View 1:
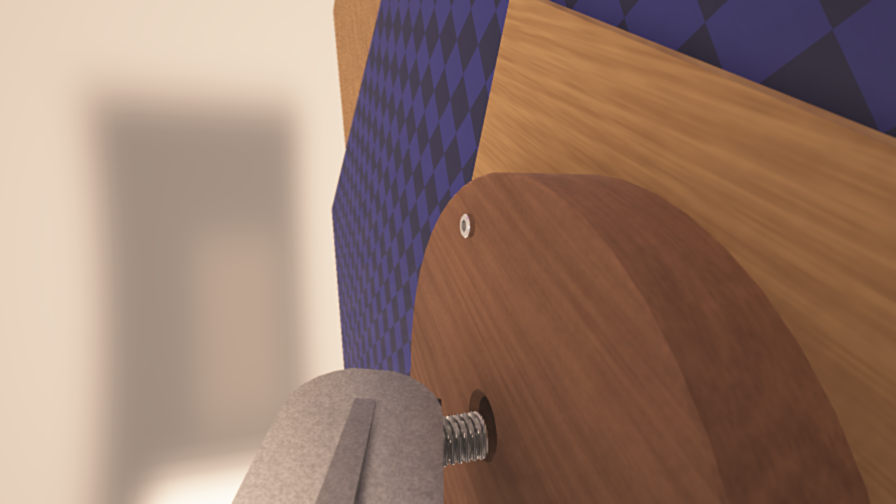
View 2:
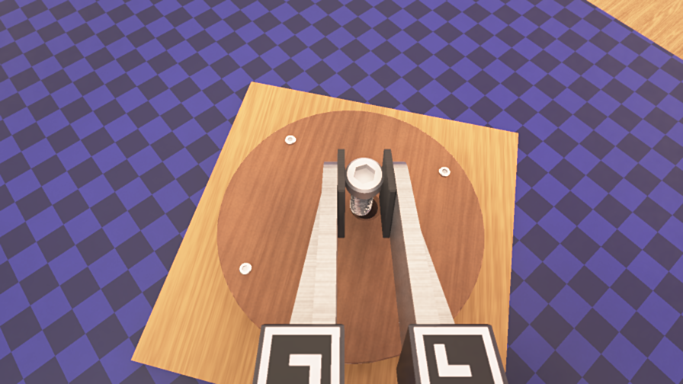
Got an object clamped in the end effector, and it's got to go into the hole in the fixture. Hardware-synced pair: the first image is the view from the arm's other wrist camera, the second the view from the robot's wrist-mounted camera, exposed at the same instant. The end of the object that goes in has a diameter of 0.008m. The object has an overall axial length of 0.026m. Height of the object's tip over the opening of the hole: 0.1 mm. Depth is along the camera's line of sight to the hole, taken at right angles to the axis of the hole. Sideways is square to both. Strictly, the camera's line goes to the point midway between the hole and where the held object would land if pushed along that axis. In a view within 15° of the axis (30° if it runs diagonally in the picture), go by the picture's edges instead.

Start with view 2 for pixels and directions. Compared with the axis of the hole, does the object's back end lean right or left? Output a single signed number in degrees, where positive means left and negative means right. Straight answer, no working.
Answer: 0
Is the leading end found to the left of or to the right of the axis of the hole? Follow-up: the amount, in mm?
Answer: 1.9 mm left
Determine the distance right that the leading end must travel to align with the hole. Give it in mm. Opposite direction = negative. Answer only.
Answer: 1.9
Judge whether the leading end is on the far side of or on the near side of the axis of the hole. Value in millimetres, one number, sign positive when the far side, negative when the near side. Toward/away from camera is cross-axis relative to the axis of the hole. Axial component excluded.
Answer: -0.4
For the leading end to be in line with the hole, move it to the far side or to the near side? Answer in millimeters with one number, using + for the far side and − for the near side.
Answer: 0.4
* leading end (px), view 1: (480, 434)
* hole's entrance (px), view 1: (482, 424)
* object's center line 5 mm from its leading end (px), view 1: (452, 439)
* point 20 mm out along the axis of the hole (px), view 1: (363, 444)
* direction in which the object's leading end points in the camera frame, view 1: [0.94, -0.03, 0.33]
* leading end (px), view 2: (360, 206)
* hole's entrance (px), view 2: (365, 206)
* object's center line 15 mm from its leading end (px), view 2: (362, 189)
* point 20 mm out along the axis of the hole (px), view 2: (369, 182)
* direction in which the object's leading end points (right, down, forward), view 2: [0.00, 0.42, 0.91]
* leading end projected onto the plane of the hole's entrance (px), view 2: (360, 206)
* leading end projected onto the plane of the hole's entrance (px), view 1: (480, 434)
